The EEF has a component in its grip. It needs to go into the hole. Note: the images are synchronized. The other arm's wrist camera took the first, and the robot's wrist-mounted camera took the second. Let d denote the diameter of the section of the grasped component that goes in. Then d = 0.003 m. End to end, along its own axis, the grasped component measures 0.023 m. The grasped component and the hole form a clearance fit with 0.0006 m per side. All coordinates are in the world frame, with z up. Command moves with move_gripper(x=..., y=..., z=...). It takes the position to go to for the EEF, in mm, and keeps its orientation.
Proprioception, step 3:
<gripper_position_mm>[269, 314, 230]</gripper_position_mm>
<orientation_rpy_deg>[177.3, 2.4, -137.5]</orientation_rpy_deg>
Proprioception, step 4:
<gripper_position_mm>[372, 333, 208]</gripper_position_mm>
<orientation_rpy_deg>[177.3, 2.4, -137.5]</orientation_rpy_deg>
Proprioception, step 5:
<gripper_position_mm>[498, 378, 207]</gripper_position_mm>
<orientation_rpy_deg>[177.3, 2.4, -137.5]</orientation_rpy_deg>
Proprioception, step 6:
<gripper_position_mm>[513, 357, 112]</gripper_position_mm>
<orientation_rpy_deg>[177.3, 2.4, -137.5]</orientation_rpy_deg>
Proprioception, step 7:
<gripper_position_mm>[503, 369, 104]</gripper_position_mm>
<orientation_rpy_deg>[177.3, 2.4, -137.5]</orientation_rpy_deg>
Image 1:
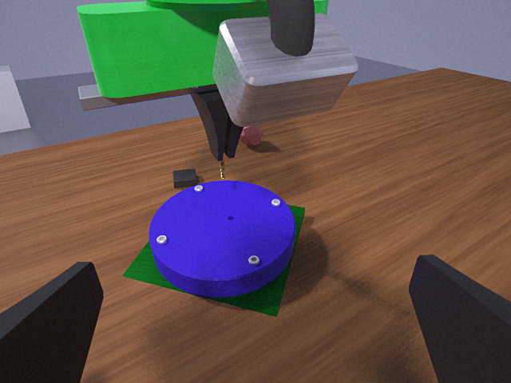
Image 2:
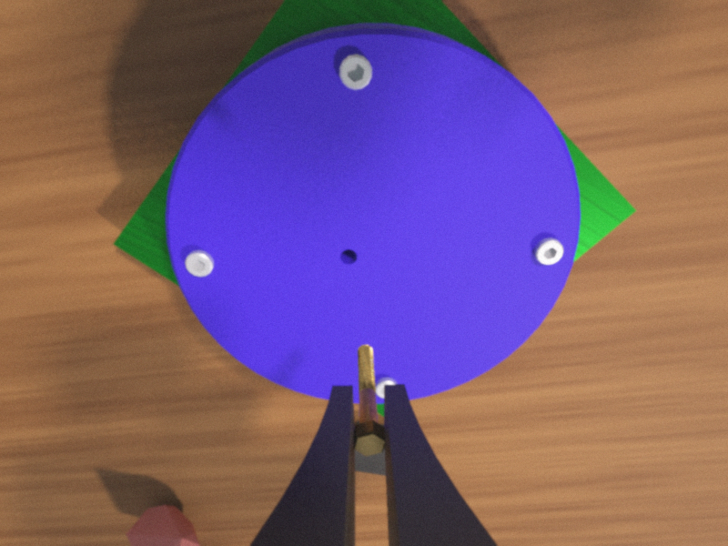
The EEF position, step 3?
[269, 314, 230]
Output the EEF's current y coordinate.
369
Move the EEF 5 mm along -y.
move_gripper(x=503, y=364, z=104)
